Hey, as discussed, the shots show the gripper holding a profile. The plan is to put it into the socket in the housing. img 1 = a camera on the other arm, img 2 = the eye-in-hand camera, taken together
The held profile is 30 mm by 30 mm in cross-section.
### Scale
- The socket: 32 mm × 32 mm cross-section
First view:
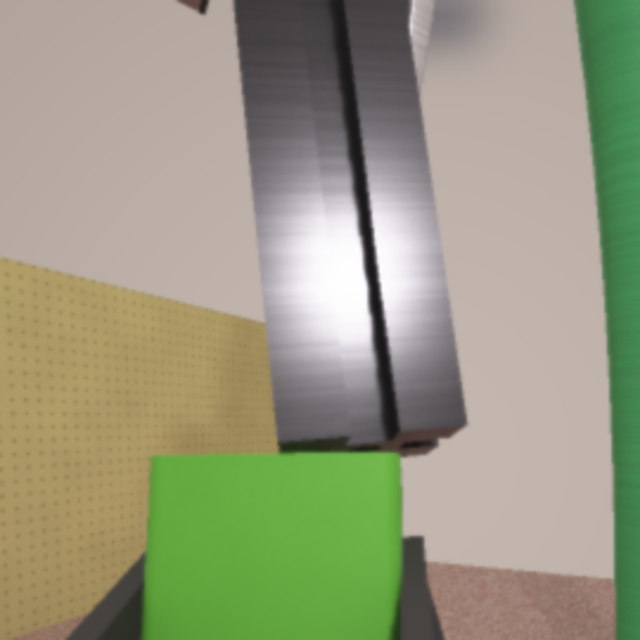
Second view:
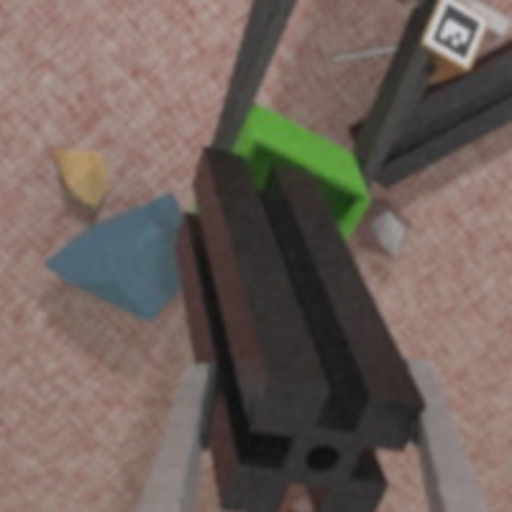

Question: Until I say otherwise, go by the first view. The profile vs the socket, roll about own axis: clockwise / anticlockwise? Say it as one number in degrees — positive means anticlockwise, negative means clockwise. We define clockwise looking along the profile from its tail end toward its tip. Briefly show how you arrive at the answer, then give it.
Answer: Across its tip, its midline runs from (279, 458) to (444, 441)
Matched to the socket, that would run from (281, 460) to (446, 439)
So it's rolled about 11° anticlockwise
So: 11

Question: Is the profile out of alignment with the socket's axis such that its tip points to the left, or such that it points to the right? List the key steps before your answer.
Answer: Tip at (364, 449)
50 mm back along its center line: (333, 194)
If it were straight, that would be at (363, 193)
The difference has a component of 30.3 px to the left
At about 5.23 px/mm, that's 30.3 / 5.23 = 5.8 mm
Its tail end leans asin(5.8 / 50) = 7° that way, so its tip points to the right
So: Right

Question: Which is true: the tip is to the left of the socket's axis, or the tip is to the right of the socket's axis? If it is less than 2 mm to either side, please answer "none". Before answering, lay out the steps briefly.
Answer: Tip at (364, 449), socket at (296, 469)
Gap along the axis ≈ 3.3 mm
Pushed straight in, it lands at (364, 468)
Its miss has a component of 68.2 px to the right
Scale that way ≈ 5.63 px/mm
Offset = 68.2 / 5.63 = 12.1 mm
So: Right

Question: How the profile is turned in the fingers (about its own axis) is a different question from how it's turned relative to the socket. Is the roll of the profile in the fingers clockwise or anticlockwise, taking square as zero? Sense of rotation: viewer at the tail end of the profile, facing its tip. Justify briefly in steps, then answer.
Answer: Across its tip, its midline runs from (279, 458) to (444, 441)
Square in the fingers, that would run from (284, 452) to (433, 447)
So it's rolled about 20° clockwise
So: Clockwise
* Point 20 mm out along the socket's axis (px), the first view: (297, 361)
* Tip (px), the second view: (241, 209)
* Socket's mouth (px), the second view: (280, 223)
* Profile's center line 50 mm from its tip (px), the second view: (272, 303)
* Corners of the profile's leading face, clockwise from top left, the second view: (202, 145), (311, 171), (277, 268), (173, 246)
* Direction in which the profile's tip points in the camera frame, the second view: [-0.20, -0.55, 0.81]
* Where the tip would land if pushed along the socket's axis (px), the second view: (241, 204)

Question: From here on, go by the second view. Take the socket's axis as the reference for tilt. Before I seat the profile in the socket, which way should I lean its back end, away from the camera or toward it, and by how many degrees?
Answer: Toward the camera, by 4 degrees.
